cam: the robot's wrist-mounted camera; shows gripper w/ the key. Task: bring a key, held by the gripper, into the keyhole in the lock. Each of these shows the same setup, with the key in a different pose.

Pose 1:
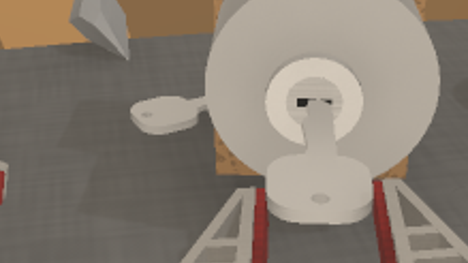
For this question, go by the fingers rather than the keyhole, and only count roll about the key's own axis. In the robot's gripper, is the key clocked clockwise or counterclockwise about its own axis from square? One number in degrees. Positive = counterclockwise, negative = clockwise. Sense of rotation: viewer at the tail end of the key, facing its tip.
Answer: -6.0
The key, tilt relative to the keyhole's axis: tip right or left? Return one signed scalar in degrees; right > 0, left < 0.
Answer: 0.2
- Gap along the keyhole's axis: 0.2 mm

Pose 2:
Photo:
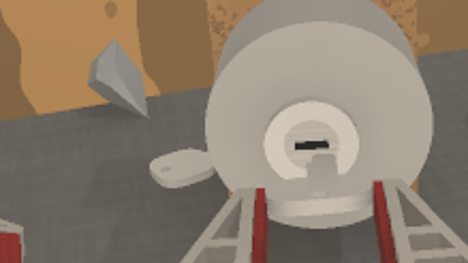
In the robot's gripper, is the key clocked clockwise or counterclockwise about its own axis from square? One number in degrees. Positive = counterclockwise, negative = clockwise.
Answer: 1.7
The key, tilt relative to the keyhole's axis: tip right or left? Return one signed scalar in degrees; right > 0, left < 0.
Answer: 0.6
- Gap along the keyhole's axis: 3.3 mm
